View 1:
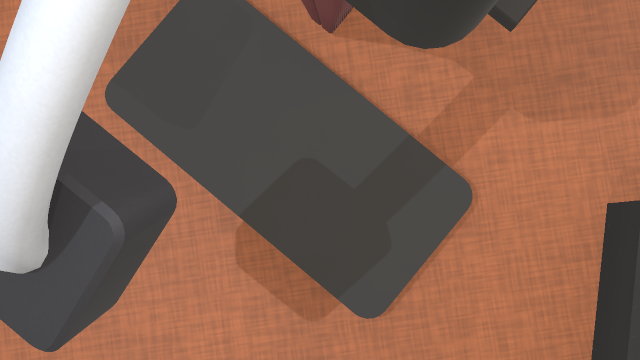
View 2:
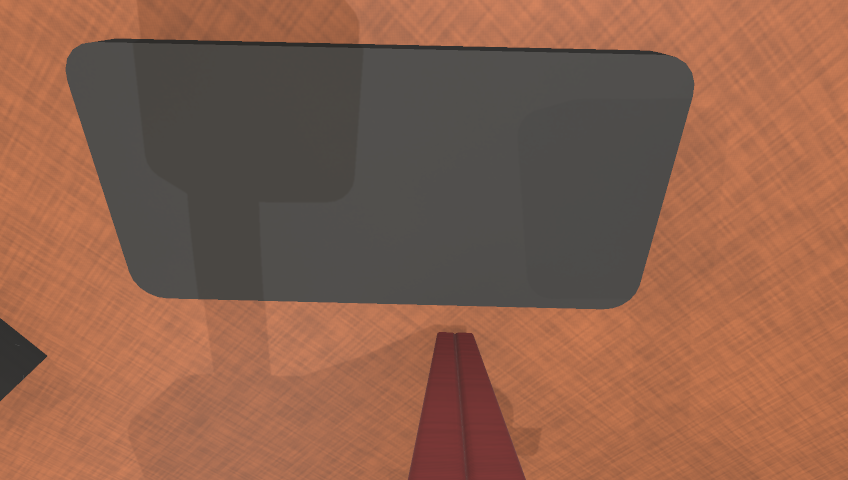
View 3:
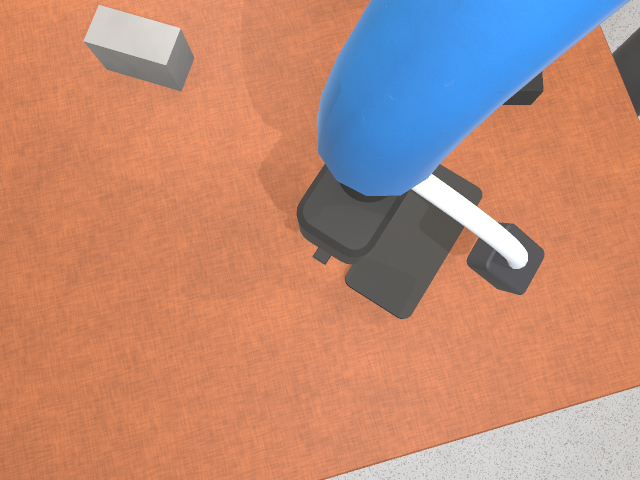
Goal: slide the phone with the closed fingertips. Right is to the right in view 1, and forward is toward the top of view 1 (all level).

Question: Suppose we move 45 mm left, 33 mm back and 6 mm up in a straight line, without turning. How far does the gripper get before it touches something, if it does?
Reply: About 13 mm
